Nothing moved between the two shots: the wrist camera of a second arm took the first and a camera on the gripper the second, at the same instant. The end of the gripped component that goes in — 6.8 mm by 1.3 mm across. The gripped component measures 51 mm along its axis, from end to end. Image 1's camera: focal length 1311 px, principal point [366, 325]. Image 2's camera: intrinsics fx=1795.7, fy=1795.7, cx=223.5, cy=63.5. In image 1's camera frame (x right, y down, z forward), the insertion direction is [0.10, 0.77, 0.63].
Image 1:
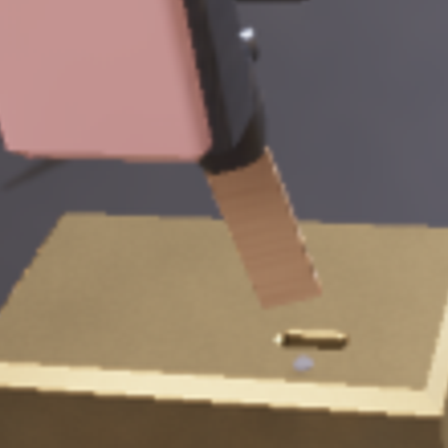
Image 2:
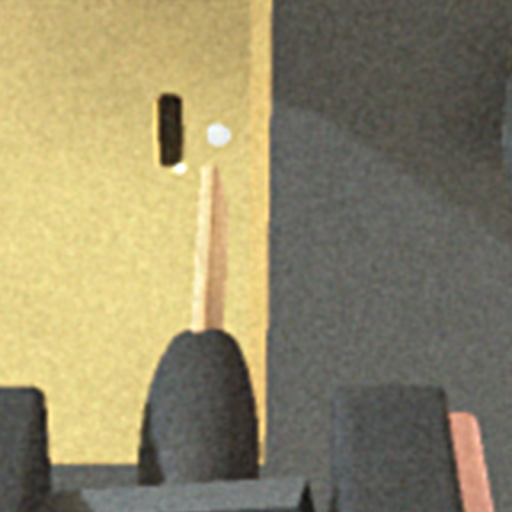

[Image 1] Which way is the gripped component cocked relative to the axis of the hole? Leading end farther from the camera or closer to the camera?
closer
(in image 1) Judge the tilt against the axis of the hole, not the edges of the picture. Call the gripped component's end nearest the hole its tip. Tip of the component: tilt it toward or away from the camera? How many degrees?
Away, 7°
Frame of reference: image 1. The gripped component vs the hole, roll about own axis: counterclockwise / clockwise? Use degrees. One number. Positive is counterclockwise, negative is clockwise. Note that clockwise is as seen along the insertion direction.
9
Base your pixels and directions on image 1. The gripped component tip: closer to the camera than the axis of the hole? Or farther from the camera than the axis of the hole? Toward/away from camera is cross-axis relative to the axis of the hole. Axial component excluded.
closer
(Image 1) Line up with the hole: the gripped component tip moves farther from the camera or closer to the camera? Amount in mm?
farther, 3.8 mm
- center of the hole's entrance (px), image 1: [312, 340]
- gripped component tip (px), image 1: [292, 299]
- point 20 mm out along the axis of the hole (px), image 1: [287, 188]
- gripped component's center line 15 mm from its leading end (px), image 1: [242, 176]
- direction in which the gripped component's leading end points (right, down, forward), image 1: [0.29, 0.79, 0.54]
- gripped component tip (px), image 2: [216, 191]
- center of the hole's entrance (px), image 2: [170, 133]
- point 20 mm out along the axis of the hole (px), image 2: [163, 271]
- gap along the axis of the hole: 9.0 mm
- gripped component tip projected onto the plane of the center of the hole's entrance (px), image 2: [216, 133]
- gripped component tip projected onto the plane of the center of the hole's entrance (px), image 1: [303, 364]
